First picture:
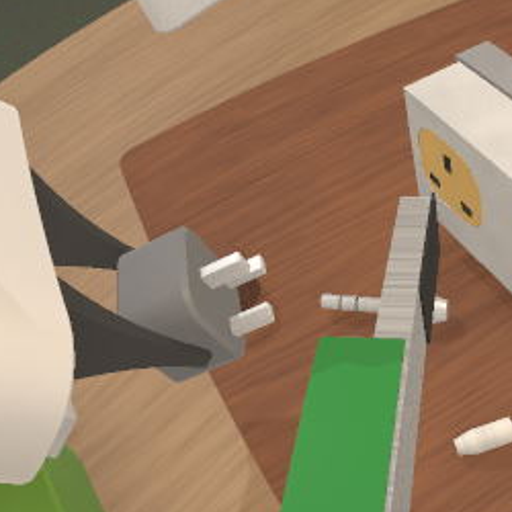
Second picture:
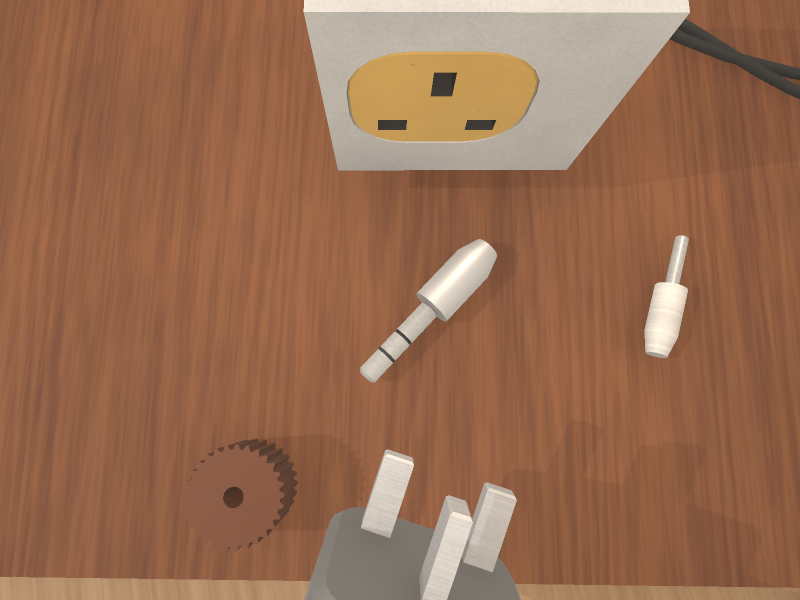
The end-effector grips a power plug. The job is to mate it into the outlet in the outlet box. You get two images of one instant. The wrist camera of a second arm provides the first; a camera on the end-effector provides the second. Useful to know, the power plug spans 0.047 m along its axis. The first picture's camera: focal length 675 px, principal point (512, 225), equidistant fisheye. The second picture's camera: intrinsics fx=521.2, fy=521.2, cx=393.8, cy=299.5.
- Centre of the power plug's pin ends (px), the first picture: (255, 273)
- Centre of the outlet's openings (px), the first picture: (448, 178)
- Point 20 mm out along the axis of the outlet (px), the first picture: (406, 201)
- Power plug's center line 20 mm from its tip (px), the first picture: (207, 294)
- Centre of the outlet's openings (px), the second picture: (439, 104)
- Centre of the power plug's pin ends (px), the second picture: (455, 489)
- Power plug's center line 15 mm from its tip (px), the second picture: (430, 564)
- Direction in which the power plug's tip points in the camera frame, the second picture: [0.31, -0.95, -0.02]
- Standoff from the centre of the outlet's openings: 84.1 mm
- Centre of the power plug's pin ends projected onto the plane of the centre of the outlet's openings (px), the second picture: (443, 85)
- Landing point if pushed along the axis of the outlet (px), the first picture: (447, 164)
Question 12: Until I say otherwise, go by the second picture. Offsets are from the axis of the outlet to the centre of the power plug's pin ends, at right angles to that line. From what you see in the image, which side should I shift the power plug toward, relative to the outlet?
The left
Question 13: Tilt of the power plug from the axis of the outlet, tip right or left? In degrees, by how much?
19.9 degrees right
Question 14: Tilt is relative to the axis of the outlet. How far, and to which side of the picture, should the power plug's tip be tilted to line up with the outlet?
19.9° to the left
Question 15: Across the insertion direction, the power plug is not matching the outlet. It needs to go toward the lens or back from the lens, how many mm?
Back from the lens, 7.2 mm.
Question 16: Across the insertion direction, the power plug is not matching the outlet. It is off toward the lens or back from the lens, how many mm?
Toward the lens, 7.2 mm.
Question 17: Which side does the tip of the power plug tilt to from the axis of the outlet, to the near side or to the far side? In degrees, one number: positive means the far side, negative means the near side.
-9.6
